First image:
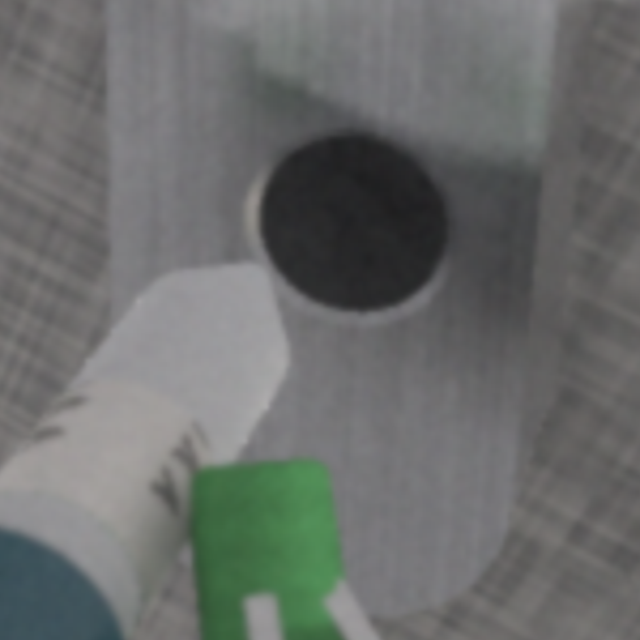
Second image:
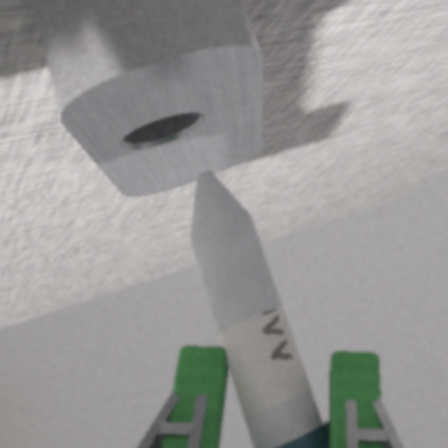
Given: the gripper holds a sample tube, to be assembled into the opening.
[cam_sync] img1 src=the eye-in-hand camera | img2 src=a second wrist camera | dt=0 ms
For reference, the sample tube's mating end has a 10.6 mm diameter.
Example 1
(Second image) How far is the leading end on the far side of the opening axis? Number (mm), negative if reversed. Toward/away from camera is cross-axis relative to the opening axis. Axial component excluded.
-0.5
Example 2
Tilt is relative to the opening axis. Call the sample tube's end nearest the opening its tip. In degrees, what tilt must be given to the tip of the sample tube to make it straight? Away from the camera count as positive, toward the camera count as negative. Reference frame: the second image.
-2°
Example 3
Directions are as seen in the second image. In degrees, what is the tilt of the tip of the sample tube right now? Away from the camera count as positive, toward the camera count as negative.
+2°
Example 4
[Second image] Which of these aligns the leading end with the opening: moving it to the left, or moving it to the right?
Left
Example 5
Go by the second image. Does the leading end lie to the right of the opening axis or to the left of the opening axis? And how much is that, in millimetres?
4.4 mm right
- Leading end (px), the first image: (251, 280)
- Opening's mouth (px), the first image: (348, 229)
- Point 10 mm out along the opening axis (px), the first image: (312, 284)
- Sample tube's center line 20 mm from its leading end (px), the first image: (152, 422)
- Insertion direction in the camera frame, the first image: [0.43, -0.42, 0.80]
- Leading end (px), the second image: (204, 174)
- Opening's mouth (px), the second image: (163, 131)
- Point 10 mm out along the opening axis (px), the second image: (179, 186)
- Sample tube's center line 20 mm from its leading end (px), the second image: (242, 292)
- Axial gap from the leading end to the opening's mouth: 9.5 mm
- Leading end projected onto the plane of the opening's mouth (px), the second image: (188, 122)
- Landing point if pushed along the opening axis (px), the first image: (287, 229)
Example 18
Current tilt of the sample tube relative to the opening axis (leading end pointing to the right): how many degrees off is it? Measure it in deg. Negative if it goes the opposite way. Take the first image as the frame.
1
